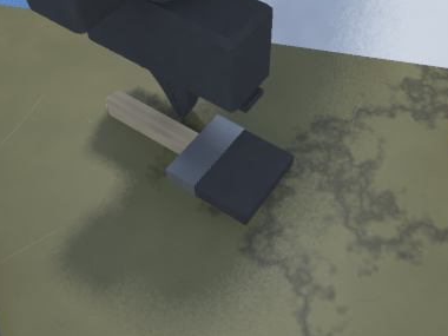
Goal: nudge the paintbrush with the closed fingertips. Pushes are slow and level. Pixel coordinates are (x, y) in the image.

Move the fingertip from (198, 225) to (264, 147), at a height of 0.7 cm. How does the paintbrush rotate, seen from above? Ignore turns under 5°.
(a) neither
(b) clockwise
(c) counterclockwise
c
